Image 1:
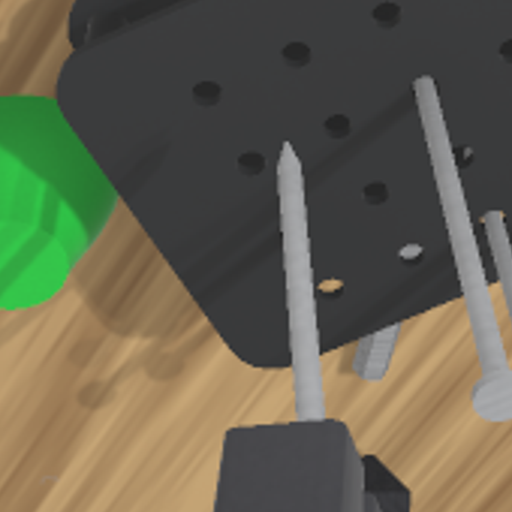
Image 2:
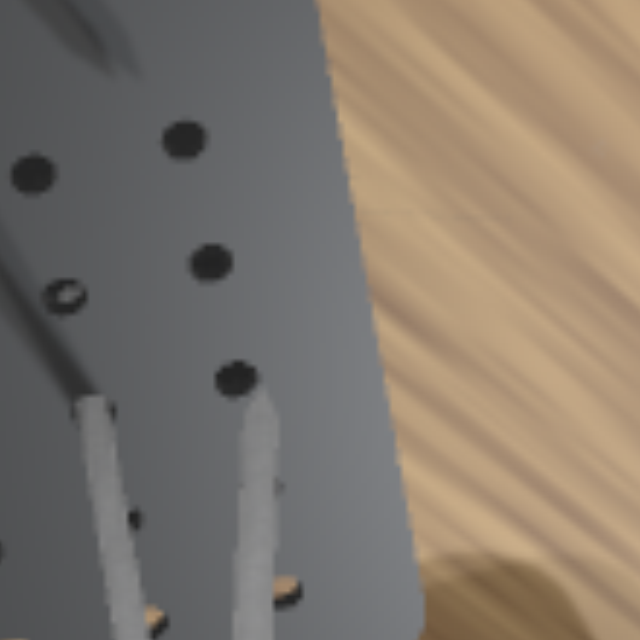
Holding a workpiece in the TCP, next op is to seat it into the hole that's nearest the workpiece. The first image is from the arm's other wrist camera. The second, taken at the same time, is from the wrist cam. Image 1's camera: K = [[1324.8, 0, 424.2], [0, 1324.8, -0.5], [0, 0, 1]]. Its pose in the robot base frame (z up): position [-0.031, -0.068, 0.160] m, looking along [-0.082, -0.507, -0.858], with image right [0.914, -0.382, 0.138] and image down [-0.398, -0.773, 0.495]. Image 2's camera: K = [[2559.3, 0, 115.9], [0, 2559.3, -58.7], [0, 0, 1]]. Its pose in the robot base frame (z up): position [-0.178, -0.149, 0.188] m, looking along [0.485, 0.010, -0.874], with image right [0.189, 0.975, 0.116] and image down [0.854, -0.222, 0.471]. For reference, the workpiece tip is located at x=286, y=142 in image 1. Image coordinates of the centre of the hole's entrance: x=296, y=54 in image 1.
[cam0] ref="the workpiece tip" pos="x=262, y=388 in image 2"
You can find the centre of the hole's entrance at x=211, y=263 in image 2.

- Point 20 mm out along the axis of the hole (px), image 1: x=306, y=156
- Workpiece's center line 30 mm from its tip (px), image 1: x=308, y=391
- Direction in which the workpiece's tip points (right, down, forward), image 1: [-0.14, -0.65, 0.75]
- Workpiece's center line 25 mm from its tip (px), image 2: x=252, y=630
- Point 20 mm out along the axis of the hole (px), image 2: x=253, y=429
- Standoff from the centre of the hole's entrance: 17.8 mm
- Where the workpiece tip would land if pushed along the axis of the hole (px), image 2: x=223, y=243
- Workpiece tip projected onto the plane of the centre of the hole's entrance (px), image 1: x=279, y=52

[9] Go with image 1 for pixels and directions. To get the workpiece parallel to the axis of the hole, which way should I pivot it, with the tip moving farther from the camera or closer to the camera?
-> Farther

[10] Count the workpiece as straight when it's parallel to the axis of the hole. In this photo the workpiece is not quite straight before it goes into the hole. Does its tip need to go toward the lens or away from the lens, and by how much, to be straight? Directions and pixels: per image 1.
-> Away from the lens, 11°
